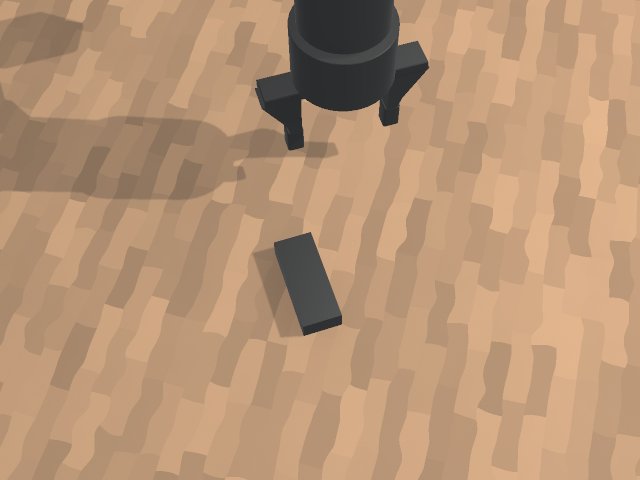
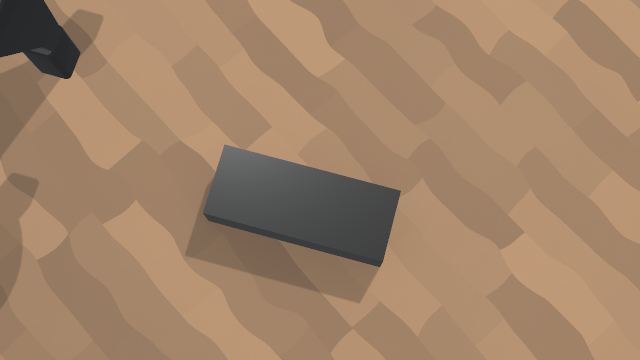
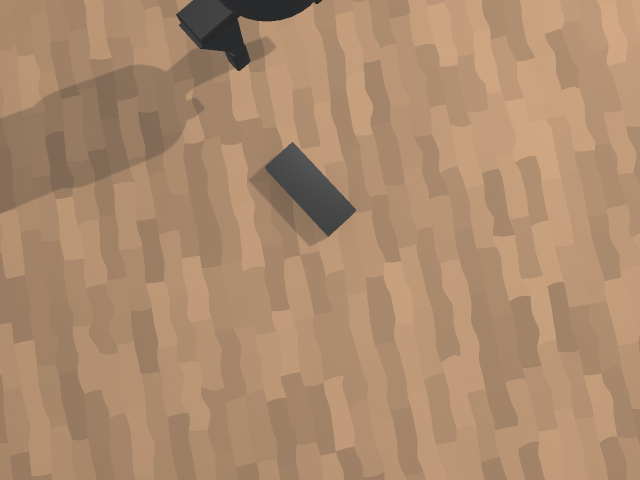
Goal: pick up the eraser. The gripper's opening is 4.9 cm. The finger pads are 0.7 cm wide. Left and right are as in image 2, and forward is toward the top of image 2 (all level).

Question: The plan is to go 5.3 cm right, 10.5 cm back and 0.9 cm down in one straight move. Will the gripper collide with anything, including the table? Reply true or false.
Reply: false
